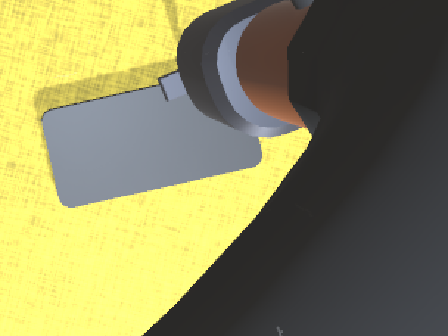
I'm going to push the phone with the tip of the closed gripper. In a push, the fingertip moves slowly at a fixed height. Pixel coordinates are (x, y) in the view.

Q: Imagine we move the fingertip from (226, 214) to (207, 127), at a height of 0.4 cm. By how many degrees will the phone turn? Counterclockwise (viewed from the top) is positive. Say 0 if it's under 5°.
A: 21
